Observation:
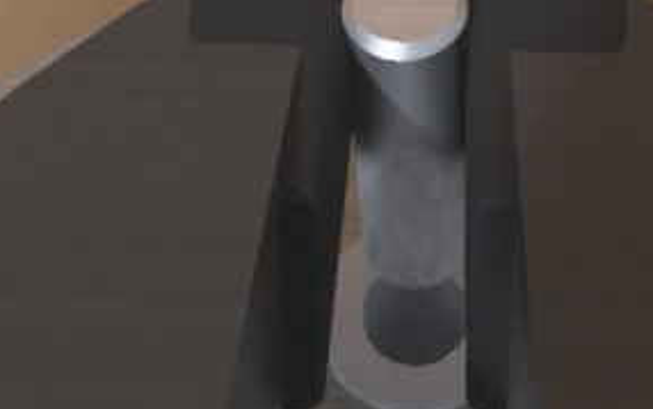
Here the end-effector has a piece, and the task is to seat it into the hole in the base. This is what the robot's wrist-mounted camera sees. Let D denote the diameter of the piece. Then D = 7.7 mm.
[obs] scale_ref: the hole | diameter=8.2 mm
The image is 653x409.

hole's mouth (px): (415, 311)
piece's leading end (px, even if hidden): (415, 244)
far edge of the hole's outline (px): (415, 261)
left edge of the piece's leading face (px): (373, 244)
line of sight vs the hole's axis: 27°
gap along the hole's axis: 4.6 mm
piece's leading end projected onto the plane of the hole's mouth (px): (414, 275)
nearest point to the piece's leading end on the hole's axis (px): (415, 280)
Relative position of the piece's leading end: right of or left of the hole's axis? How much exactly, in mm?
0.1 mm left
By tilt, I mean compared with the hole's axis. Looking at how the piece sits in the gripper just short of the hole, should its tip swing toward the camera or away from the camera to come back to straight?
Its tip should swing 2° toward the camera.
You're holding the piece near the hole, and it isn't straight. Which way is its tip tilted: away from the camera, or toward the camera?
away
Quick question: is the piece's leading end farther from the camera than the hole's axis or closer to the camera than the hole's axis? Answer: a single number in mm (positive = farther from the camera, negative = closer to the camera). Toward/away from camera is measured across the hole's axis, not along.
2.9
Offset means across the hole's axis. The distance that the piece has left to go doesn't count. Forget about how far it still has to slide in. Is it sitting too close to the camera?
No
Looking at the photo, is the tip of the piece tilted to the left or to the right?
To the right.
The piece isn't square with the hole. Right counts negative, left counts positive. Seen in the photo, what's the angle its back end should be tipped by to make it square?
-2°
